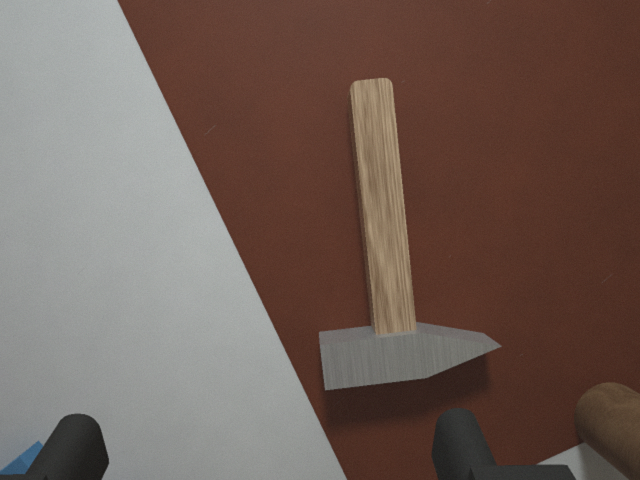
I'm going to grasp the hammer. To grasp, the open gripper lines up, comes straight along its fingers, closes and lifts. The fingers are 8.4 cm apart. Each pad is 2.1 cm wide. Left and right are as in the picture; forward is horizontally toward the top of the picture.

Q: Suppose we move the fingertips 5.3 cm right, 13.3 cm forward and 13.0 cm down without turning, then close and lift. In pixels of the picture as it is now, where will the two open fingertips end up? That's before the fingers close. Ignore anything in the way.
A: [309, 70] and [465, 71]

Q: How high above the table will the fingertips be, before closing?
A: 3.2 cm

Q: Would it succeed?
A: No

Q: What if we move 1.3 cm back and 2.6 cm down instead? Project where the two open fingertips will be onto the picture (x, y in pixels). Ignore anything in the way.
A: [145, 435] and [409, 431]
